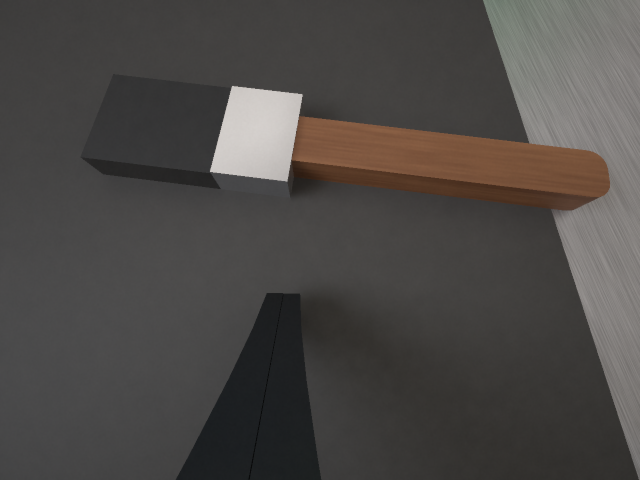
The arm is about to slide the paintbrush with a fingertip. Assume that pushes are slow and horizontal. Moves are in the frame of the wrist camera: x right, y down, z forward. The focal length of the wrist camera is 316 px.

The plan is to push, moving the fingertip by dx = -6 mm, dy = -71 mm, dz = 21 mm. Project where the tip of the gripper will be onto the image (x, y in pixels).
(274, 112)

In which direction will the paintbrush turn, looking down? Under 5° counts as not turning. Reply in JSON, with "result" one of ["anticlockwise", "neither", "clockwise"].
{"result": "clockwise"}

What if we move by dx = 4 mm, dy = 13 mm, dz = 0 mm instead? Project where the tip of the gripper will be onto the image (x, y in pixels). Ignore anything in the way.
(296, 347)

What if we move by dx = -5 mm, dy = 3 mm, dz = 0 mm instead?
(267, 315)
